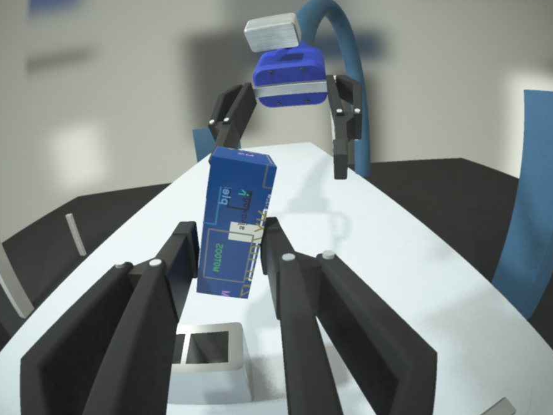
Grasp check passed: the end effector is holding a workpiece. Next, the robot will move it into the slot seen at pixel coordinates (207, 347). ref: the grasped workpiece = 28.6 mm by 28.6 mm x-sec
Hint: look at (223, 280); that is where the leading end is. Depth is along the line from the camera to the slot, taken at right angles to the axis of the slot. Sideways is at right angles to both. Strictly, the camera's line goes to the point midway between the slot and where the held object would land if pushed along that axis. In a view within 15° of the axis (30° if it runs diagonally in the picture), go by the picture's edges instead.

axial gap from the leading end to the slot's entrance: 0.055 m
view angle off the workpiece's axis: 52°
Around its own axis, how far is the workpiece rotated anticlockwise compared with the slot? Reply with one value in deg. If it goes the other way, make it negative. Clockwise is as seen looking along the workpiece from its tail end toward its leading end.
0
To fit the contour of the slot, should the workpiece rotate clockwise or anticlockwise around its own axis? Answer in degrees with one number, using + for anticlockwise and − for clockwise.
0
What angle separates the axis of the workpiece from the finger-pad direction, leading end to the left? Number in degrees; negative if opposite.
+13
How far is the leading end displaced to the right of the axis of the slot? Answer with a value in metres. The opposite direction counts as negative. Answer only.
+0.022
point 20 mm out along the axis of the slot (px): (200, 329)
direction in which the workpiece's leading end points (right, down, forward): [-0.20, 0.93, 0.32]
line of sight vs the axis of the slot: 41°
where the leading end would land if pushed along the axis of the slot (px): (237, 339)
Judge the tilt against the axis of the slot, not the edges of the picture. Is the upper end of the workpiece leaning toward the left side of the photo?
No
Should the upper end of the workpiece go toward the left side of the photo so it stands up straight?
Yes
